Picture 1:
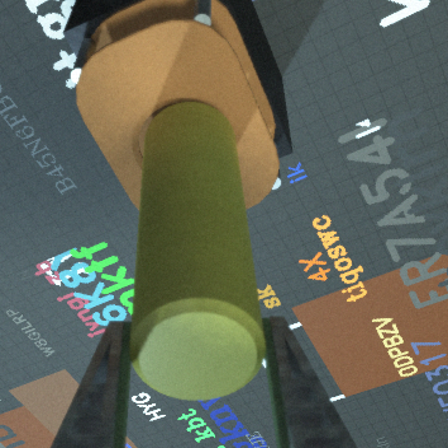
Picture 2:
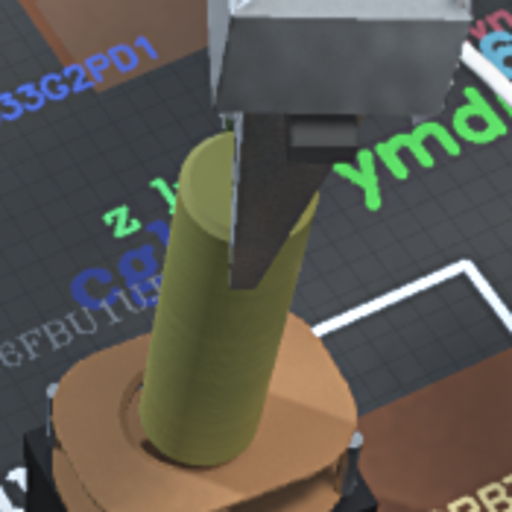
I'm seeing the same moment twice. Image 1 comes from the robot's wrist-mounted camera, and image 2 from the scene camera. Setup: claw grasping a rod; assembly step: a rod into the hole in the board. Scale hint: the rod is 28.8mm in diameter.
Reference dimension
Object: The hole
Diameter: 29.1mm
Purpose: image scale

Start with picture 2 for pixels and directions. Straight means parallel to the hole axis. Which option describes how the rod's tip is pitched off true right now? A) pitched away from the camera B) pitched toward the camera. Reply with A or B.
A

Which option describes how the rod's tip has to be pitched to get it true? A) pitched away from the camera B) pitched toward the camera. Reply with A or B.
B

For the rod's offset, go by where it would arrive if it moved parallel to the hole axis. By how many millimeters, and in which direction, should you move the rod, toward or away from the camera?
1.8 mm away from the camera

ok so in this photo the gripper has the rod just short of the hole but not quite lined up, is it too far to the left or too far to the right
too far to the right

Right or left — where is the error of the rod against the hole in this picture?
Right

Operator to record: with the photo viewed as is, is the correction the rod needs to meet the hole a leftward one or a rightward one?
Leftward

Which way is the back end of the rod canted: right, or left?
It's canted right.

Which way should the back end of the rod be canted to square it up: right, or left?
It should be canted left.
